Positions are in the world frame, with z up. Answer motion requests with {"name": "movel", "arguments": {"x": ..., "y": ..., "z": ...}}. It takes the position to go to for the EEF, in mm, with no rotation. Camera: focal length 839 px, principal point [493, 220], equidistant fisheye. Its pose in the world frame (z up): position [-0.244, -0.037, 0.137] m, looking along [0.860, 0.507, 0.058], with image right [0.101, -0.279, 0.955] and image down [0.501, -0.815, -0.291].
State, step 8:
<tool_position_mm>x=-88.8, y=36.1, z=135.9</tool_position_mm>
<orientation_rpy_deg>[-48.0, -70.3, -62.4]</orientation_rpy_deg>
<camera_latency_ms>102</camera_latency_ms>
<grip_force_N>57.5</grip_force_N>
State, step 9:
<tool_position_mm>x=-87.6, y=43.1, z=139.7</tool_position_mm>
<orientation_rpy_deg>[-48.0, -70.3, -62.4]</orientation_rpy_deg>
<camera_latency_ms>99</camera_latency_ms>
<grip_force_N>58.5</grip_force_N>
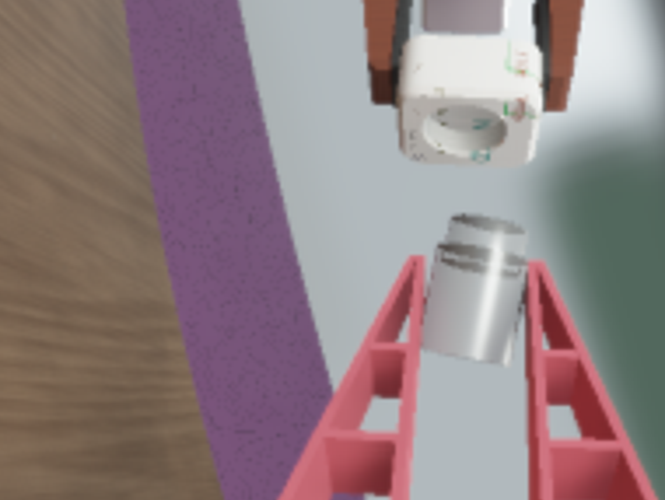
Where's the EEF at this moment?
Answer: x=-87.6, y=43.1, z=139.7
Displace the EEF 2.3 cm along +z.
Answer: {"name": "movel", "arguments": {"x": -87.6, "y": 43.1, "z": 162.7}}
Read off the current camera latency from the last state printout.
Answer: 99 ms
